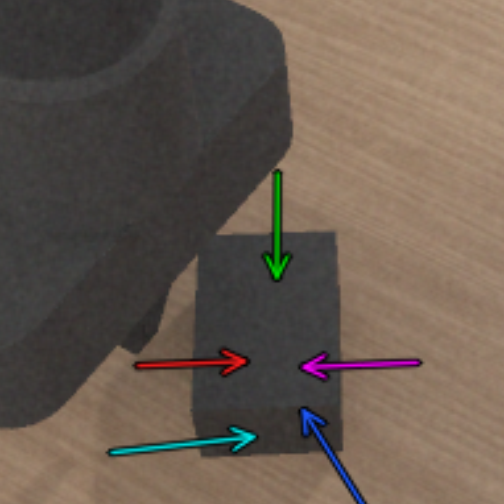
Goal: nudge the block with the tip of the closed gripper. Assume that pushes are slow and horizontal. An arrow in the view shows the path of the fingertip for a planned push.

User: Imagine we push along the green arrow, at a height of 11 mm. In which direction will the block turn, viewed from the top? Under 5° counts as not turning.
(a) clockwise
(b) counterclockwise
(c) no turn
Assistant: c
